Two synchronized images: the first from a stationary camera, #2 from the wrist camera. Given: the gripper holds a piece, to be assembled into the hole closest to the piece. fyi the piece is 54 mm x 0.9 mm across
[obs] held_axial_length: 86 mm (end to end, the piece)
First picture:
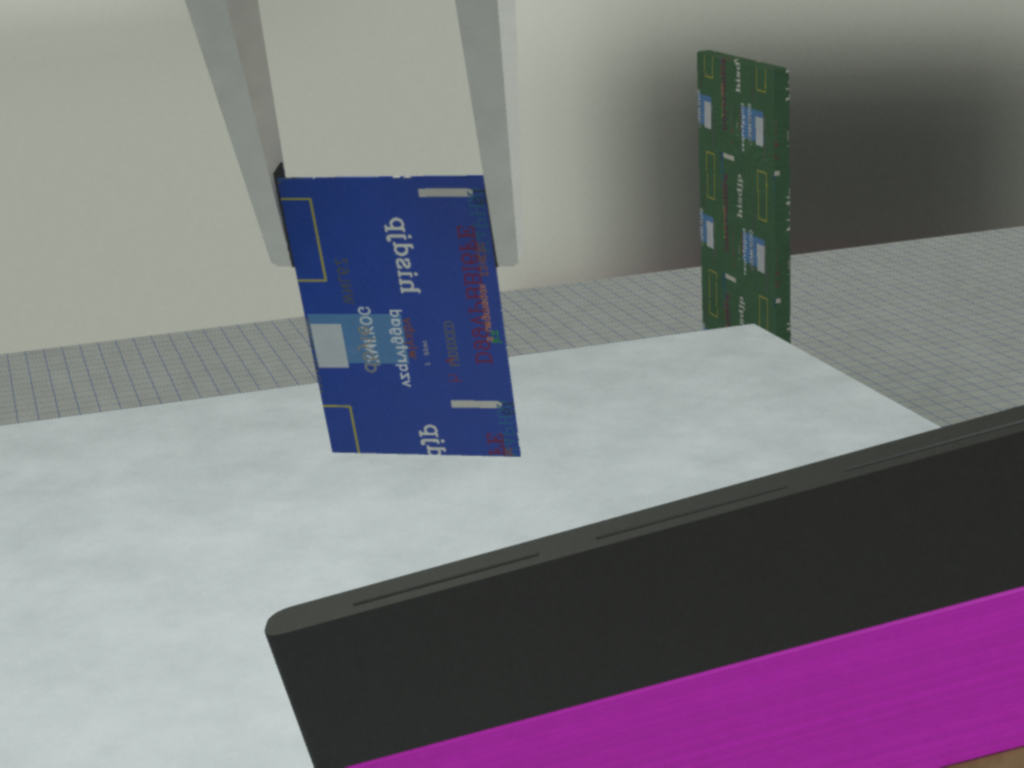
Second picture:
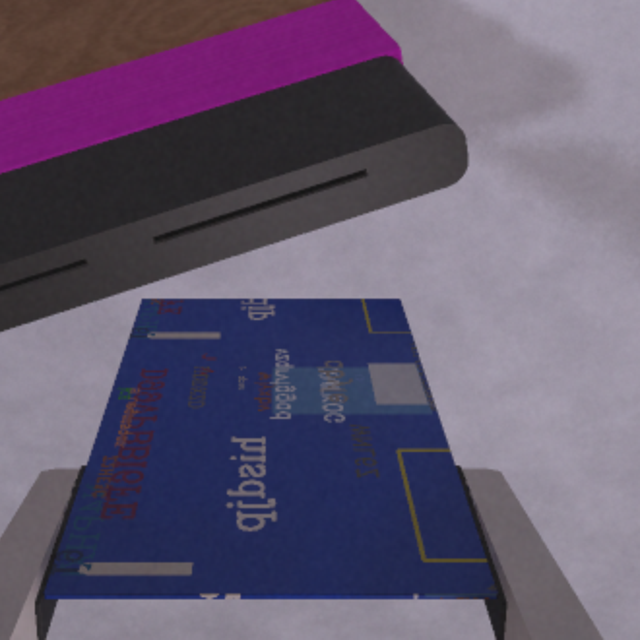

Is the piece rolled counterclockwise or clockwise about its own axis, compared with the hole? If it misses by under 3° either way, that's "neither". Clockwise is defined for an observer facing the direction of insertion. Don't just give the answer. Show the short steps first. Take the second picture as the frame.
Across its leading end, its midline runs from (148, 300) to (393, 300)
Matched to the hole, that would run from (153, 327) to (390, 272)
So it's rolled about 14° clockwise
Answer: clockwise
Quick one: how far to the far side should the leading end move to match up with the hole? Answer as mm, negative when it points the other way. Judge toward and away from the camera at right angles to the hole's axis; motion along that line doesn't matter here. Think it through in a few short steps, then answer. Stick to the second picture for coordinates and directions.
The second picture: leading end at (271, 300), hole at (261, 206)
The first picture: leading end at (425, 454), hole at (445, 579)
Let g be the gap along the axis, d the offset away from the second picture's camera, and s the offset to the right in the second picture
s ≈ -5.9 mm
In the second picture it looks 18.9 mm out along the axis: 0.56 g + 0.83 d + 0.02 s = 18.9
In the first picture it looks 34.5 mm out along the axis: 0.93 g + 0.37 d + 0.02 s = 34.5
Solving: g = 38.4 mm, d = -3.0 mm
Answer: +3.0
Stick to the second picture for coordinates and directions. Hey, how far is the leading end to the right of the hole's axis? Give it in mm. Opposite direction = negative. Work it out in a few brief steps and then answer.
Leading end at (271, 300), hole at (261, 206)
Gap along the axis ≈ 38.3 mm
Pushed straight in, it lands at (235, 206)
Its miss has a component of 24.0 px left
Scale that way ≈ 4.07 px/mm
Offset = 24.0 / 4.07 = 5.9 mm
Answer: -5.9
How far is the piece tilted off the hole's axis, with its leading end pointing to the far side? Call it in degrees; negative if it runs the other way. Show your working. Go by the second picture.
If it were straight, the piece would be seen about 40° from end-on
It's seen about 24° from end-on
Its back end leans 40 - 24 = 16° to the near side, so its leading end points to the far side
Answer: +16
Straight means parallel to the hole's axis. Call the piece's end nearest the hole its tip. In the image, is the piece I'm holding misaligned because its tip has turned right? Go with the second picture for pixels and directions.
Yes
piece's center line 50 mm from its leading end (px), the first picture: (399, 299)
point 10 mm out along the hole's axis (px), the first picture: (435, 548)
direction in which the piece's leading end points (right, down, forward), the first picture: [0.11, 0.83, 0.54]
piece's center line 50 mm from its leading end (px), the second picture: (271, 431)
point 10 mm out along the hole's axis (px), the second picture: (270, 228)
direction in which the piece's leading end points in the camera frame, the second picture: [0.00, -0.28, 0.96]
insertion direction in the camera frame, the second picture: [-0.23, -0.48, 0.84]
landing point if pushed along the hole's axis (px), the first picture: (465, 577)
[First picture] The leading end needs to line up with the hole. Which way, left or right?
left
